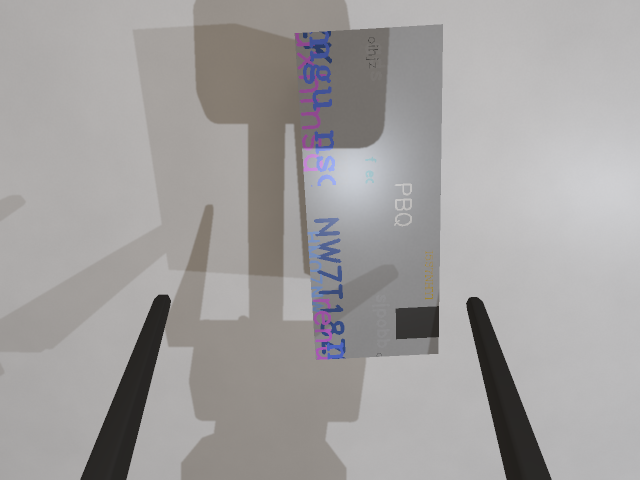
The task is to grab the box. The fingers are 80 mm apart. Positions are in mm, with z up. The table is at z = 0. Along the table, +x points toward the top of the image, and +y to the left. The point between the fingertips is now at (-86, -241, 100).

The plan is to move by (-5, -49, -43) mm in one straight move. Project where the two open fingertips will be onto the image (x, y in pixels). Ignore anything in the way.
(344, 265) and (560, 267)

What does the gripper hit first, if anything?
The box

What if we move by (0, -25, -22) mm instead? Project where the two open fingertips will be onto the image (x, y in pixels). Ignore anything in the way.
(273, 270) and (523, 272)

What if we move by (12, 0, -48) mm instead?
(211, 217) and (427, 219)
